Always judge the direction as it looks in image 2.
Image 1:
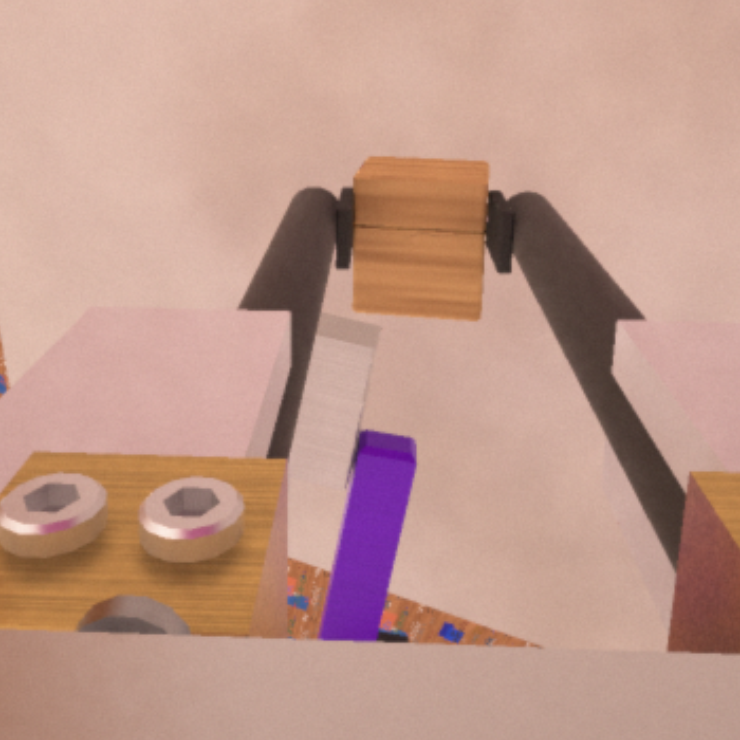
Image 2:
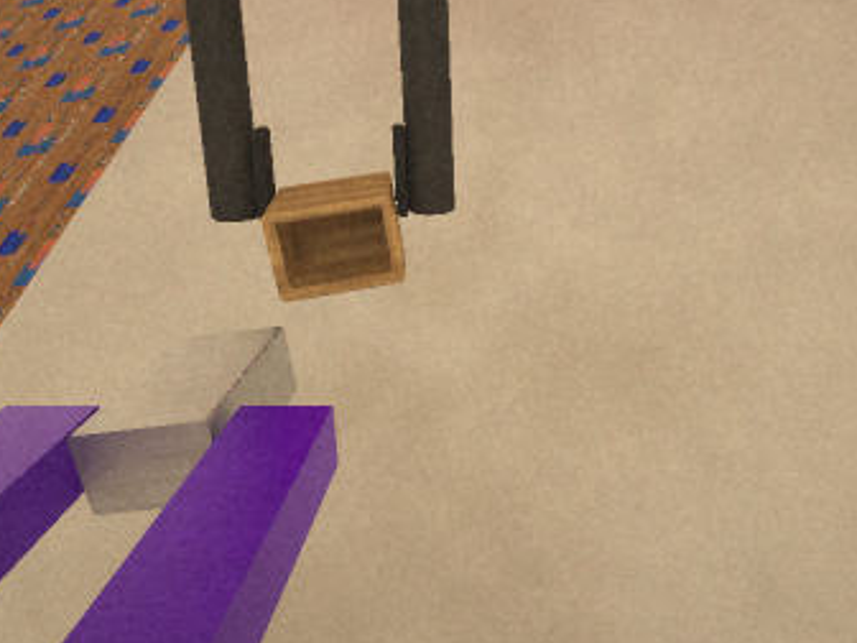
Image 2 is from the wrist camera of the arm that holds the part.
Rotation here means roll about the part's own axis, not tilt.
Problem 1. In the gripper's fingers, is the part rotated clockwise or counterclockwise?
Counterclockwise
